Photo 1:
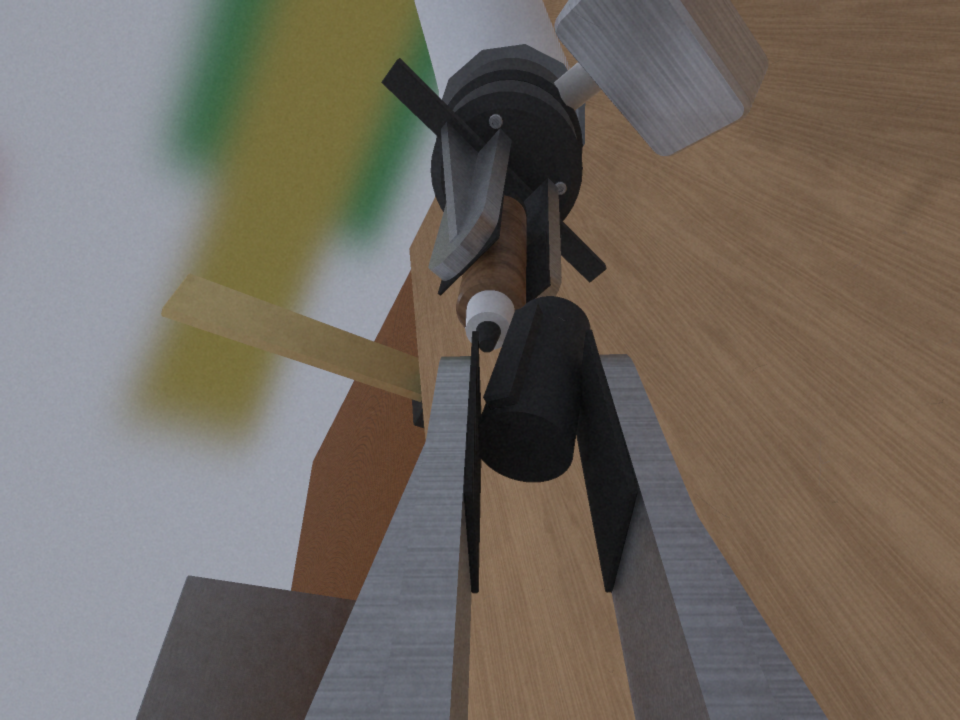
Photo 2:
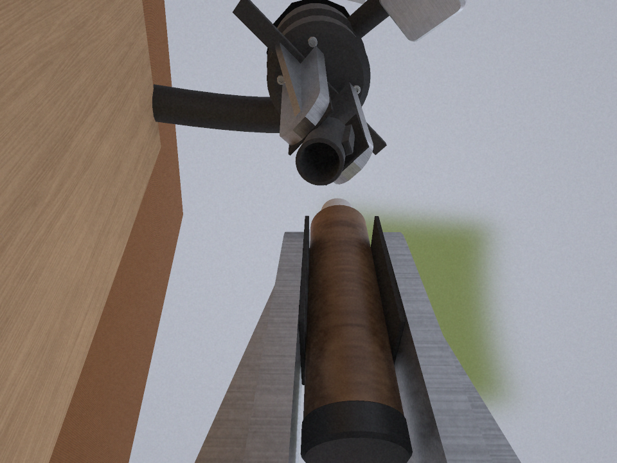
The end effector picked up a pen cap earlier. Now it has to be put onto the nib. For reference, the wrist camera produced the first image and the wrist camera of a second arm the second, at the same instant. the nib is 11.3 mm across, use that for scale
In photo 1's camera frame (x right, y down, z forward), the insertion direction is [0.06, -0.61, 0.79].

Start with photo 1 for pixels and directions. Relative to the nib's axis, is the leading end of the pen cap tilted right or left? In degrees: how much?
10° right
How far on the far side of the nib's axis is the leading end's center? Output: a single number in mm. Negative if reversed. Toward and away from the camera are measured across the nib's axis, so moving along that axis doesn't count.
-5.9
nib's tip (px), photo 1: (486, 346)
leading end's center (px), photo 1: (552, 328)
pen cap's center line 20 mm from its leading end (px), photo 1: (536, 392)
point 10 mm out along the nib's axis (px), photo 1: (483, 375)
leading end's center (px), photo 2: (319, 162)
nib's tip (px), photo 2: (336, 202)
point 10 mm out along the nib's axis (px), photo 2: (335, 187)
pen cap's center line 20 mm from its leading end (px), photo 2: (326, 145)
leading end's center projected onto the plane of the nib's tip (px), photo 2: (319, 164)
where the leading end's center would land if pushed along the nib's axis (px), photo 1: (552, 324)
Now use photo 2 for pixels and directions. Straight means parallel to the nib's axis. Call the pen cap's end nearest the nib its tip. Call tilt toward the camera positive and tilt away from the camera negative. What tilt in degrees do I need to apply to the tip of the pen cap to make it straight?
-7°
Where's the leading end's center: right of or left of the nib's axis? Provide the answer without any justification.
left
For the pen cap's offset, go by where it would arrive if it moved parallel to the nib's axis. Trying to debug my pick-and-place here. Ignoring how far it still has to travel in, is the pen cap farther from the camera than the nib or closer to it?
Closer
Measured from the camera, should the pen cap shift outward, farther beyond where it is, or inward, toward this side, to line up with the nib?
Outward
